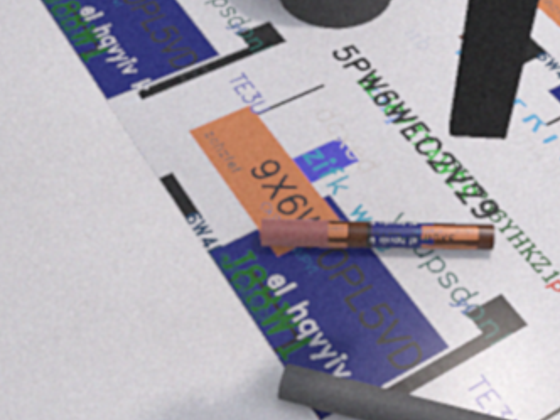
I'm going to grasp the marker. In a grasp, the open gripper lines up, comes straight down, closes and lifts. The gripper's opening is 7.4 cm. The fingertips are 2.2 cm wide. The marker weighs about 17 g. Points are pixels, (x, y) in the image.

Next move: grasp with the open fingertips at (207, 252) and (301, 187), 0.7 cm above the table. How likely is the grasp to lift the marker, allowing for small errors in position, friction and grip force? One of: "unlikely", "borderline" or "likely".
unlikely
